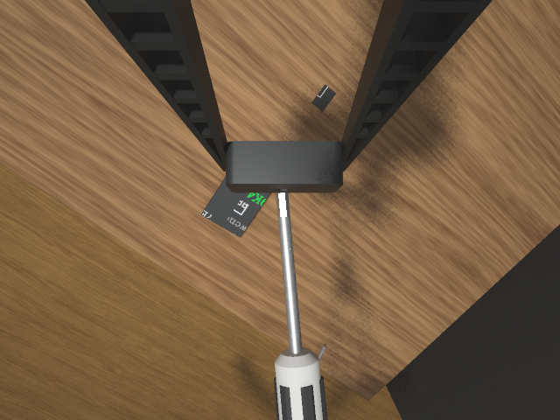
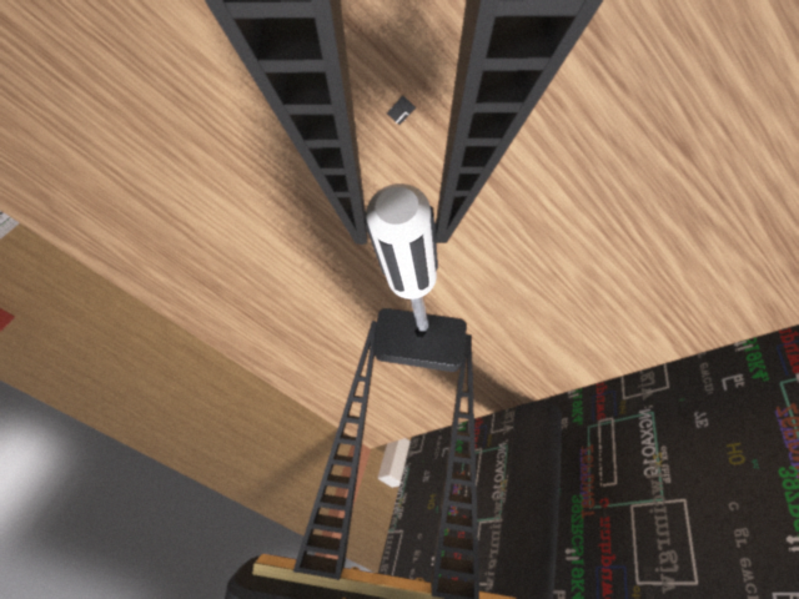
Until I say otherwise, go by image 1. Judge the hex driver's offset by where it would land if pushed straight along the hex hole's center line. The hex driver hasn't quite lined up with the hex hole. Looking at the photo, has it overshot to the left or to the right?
It has overshot to the left.
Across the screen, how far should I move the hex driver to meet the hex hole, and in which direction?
0.9 mm to the right
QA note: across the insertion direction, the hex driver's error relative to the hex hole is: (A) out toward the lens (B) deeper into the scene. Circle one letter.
B
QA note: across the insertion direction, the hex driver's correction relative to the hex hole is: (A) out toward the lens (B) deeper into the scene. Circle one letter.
A
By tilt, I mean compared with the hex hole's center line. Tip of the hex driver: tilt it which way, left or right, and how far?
5° to the right
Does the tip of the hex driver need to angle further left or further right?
Further right
